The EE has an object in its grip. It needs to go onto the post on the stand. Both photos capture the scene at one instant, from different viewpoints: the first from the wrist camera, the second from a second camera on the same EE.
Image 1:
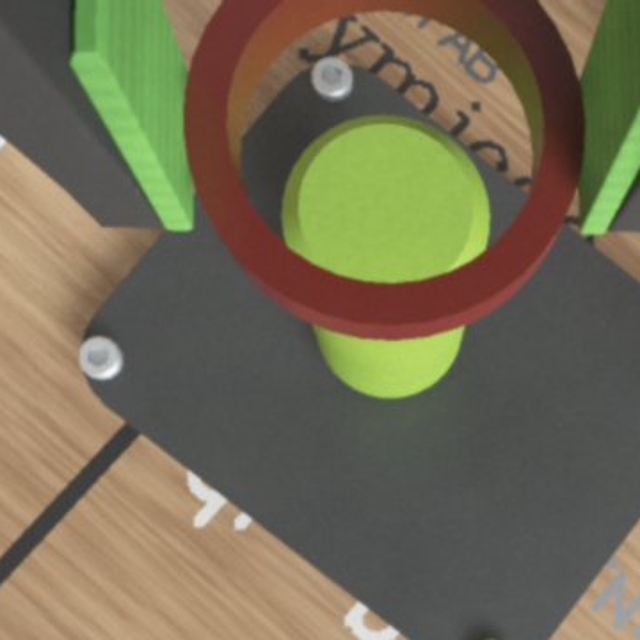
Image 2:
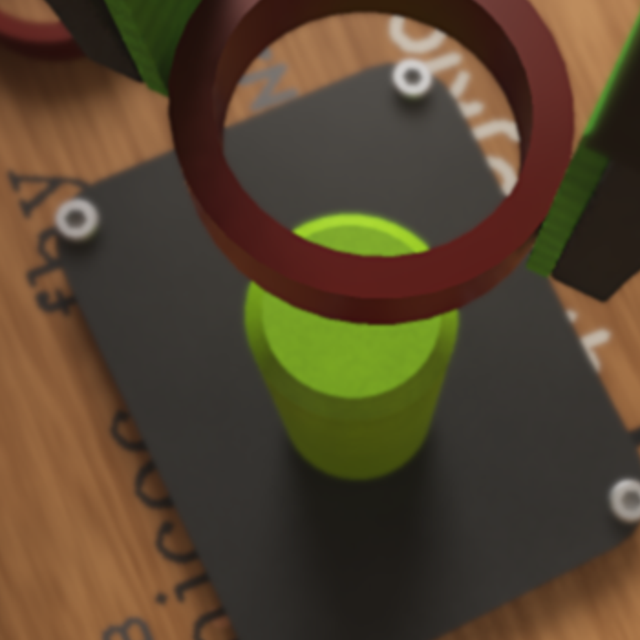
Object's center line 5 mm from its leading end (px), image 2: (375, 112)
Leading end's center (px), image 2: (374, 147)
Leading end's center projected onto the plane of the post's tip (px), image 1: (389, 261)
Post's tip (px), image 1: (386, 208)
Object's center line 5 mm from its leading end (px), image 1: (387, 130)
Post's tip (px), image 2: (352, 310)
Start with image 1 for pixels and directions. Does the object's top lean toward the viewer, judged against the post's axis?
Yes
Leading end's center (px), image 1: (387, 156)
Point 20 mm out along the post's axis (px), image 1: (384, 119)
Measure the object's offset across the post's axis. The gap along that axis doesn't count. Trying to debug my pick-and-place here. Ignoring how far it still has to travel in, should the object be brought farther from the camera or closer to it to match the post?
Farther
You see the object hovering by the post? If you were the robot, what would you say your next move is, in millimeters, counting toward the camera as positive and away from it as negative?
-5.8 mm
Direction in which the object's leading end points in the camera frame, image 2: [-0.11, 0.16, 0.98]
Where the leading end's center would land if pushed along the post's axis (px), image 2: (373, 261)
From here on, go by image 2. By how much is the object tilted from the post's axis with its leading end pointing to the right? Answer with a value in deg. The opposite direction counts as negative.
-1
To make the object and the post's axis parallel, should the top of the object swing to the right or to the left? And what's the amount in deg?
Left, 1 deg
